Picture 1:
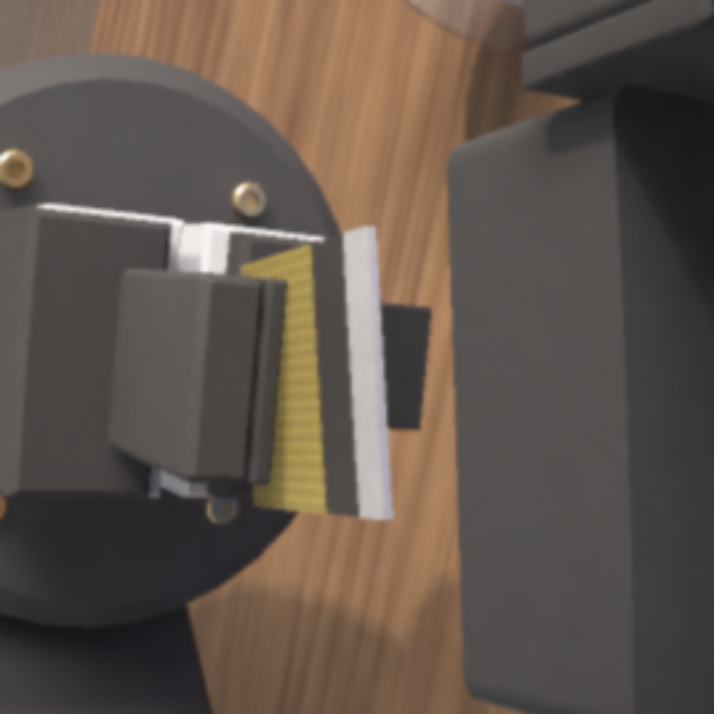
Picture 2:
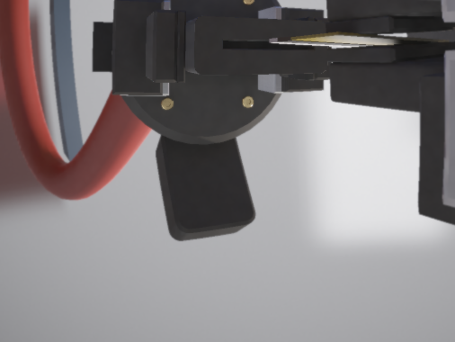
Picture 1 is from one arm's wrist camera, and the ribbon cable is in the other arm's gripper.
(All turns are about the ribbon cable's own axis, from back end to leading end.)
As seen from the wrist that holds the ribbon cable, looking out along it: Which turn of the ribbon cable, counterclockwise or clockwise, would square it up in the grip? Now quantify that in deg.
counterclockwise, 5°

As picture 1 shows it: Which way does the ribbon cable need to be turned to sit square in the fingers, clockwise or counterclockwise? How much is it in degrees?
clockwise, 5°

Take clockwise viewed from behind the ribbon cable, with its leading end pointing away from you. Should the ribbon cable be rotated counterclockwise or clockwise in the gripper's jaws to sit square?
counterclockwise
